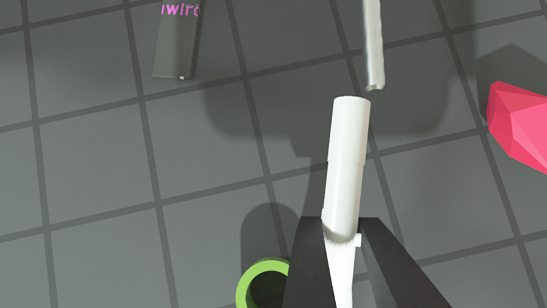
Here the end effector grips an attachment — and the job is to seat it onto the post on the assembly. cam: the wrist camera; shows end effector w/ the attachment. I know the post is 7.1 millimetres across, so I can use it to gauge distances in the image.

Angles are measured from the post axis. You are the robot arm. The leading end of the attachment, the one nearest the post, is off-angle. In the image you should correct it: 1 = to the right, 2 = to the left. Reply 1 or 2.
2
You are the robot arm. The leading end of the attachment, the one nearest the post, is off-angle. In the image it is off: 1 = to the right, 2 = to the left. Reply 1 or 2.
1
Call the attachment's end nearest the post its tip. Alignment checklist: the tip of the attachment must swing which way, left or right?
left
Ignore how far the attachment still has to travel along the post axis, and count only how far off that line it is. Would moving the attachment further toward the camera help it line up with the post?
Yes
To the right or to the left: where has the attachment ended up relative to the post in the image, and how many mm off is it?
To the left, 8 mm
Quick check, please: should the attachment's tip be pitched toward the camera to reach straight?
No
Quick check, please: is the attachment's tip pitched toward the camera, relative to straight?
Yes
